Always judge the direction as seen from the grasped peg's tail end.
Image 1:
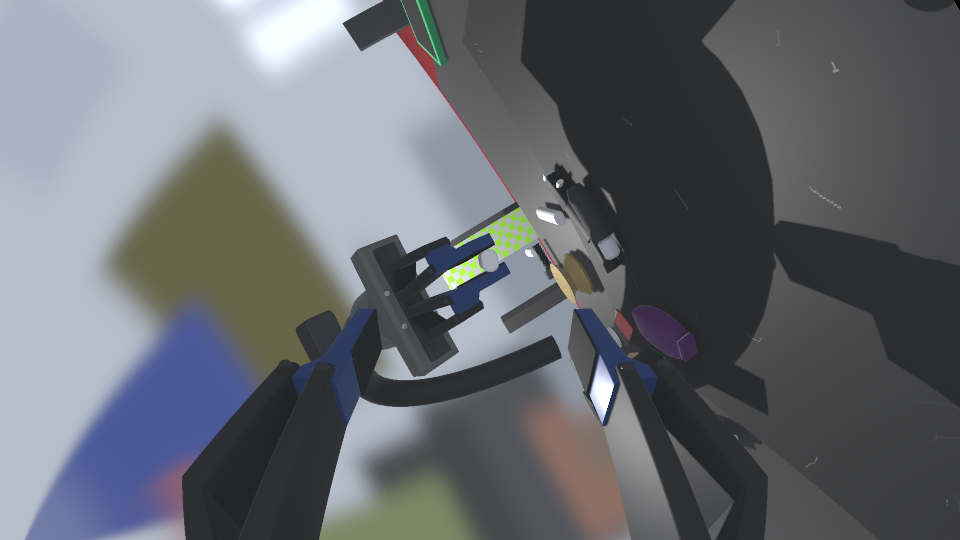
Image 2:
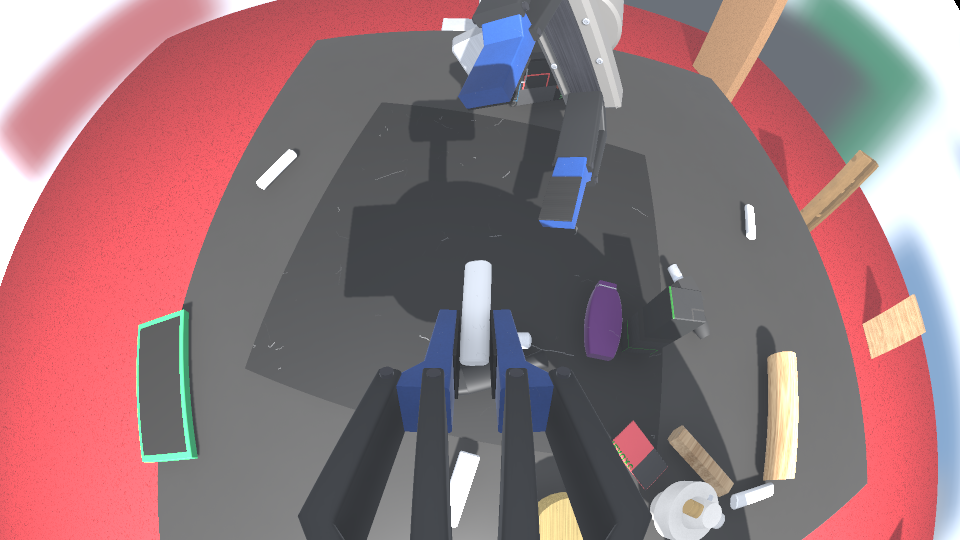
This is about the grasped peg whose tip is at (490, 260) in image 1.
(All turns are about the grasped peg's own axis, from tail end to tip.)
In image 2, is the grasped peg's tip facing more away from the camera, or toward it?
away
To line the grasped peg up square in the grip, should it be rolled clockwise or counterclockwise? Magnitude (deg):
clockwise, 17.1°
